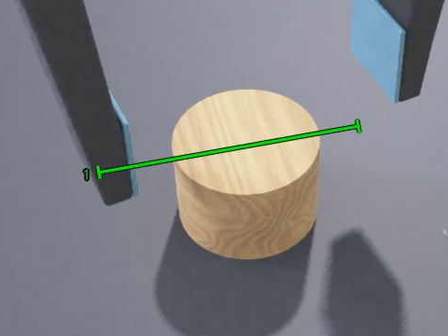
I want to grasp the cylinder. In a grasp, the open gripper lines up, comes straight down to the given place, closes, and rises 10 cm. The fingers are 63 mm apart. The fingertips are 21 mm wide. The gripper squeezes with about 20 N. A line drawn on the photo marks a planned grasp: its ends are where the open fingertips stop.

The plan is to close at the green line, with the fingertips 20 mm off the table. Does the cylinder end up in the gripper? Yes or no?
Yes
